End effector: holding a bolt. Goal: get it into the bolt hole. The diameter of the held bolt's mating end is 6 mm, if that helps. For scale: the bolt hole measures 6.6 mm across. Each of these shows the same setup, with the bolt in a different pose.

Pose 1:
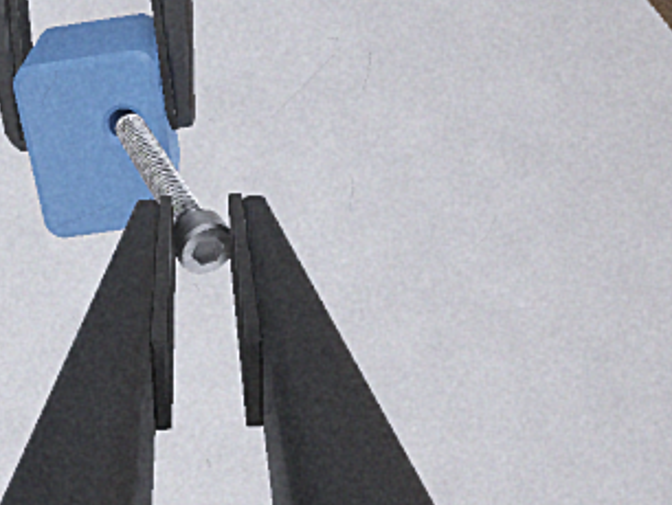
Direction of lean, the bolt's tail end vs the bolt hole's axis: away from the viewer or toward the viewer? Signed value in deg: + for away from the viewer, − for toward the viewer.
5
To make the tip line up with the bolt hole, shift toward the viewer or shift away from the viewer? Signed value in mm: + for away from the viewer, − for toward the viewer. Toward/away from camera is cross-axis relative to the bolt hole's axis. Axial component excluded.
4.1
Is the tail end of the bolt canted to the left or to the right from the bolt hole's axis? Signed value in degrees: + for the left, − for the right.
-20
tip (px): (129, 127)
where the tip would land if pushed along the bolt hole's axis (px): (133, 107)

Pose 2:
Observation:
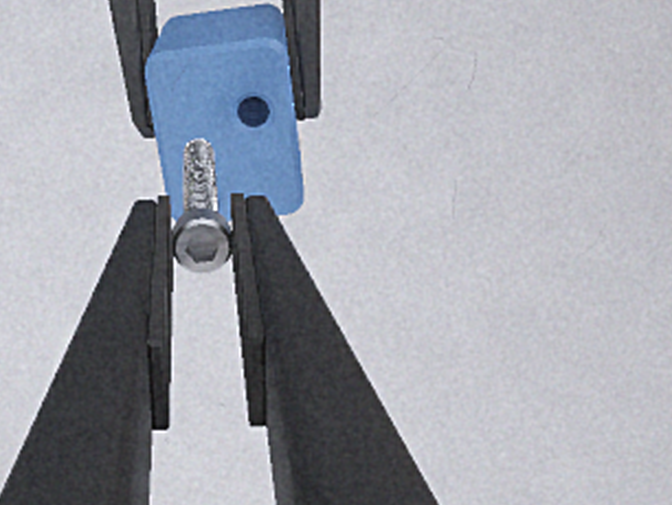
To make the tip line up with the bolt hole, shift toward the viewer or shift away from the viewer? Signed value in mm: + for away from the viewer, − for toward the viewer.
-5.6
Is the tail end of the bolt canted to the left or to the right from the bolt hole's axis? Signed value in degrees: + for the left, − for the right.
-4
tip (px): (198, 152)
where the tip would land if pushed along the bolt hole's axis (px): (202, 134)

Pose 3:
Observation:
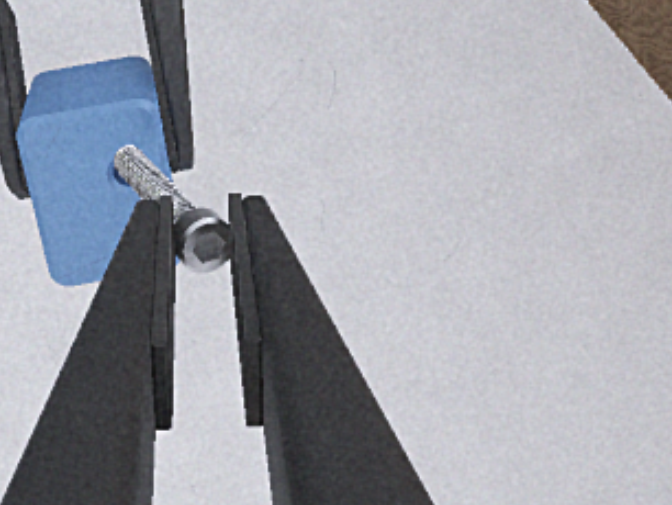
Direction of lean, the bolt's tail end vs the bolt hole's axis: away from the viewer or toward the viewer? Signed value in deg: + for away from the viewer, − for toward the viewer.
0
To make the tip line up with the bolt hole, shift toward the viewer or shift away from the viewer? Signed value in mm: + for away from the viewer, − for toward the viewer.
6.2
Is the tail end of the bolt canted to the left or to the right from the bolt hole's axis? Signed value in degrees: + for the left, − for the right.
-16
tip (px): (127, 159)
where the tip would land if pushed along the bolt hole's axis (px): (127, 144)

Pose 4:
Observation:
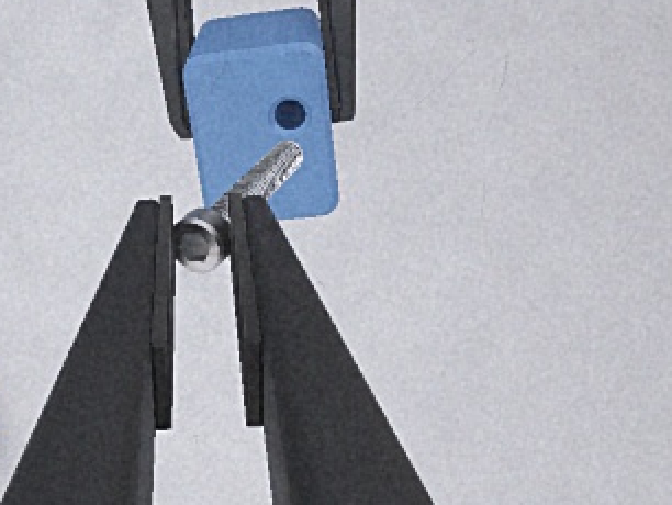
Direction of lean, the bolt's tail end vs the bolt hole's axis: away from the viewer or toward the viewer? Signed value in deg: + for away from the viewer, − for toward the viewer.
1
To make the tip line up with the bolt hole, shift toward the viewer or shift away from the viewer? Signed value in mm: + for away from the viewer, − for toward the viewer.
-2.3
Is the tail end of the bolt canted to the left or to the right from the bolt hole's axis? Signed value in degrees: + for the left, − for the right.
19
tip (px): (289, 154)
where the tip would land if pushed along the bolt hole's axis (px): (289, 127)

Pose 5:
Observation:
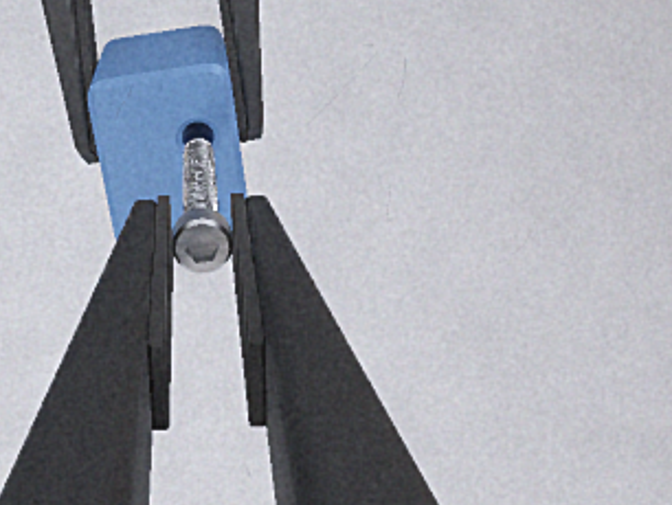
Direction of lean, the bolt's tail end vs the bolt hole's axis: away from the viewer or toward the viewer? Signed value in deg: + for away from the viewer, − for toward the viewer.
0
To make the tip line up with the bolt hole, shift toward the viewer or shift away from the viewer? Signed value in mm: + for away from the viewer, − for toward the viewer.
0.0
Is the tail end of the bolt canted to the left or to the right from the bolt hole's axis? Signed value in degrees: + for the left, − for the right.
0
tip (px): (198, 152)
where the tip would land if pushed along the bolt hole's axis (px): (198, 139)

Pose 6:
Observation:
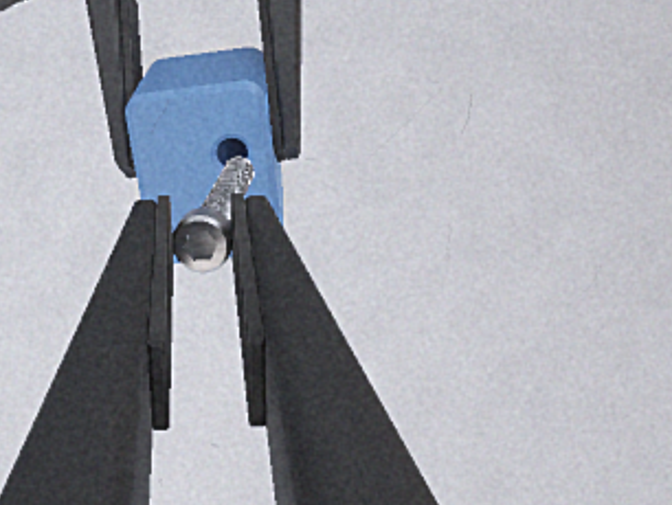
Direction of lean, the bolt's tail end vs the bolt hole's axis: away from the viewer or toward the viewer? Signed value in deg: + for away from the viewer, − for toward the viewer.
-2
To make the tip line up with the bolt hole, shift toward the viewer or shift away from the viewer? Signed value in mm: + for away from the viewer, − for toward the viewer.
0.6
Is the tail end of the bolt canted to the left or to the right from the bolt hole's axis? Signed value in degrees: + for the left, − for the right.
6
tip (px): (239, 170)
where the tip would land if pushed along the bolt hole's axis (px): (241, 153)
